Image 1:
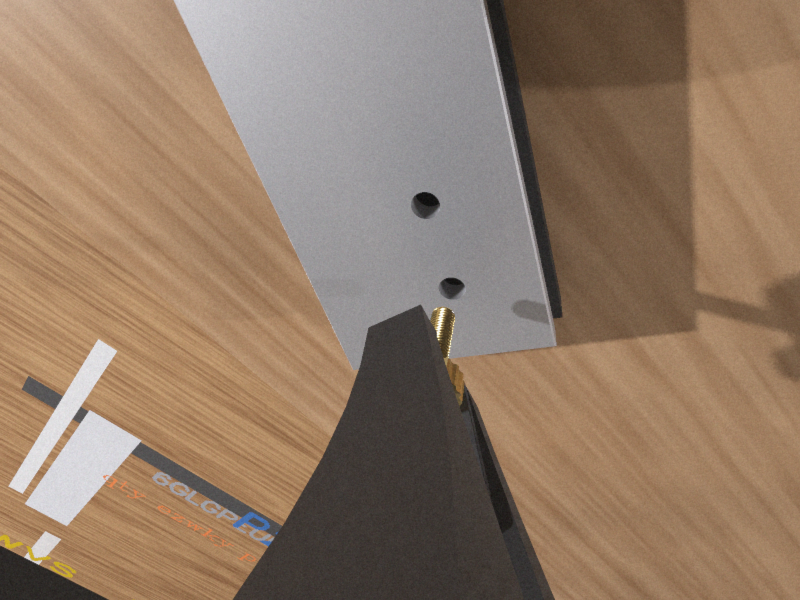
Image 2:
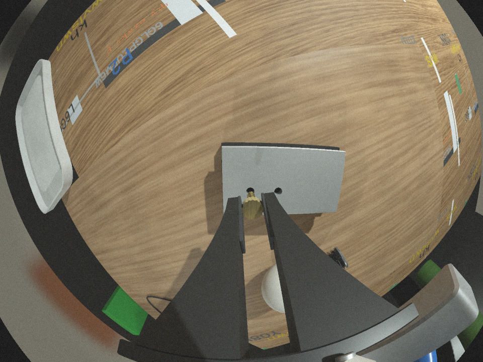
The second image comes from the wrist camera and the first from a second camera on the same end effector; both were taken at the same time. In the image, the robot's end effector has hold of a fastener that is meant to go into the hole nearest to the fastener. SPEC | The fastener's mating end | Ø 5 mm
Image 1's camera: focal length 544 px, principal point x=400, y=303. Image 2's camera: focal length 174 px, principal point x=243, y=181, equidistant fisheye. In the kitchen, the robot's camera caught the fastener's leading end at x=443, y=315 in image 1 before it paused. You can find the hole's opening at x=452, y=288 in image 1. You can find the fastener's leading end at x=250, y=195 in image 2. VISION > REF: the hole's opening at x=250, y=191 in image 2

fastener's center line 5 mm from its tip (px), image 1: x=440, y=331
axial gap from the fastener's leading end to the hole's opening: 9.4 mm
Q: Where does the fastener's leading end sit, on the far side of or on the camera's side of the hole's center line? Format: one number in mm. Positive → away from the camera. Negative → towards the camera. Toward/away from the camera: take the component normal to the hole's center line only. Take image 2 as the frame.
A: -0.8
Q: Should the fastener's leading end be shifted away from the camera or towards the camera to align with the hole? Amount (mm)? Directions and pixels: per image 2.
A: 0.8 mm away
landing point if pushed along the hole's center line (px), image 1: x=448, y=289
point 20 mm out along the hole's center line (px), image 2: x=251, y=202
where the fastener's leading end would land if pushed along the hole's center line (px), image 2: x=250, y=190
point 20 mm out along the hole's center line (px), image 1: x=440, y=348
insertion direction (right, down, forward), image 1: [0.18, -0.59, 0.79]
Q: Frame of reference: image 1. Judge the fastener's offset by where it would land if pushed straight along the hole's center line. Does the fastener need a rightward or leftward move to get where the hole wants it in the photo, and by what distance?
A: Rightward, 0.7 mm
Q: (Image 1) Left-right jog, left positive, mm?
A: -0.7 mm
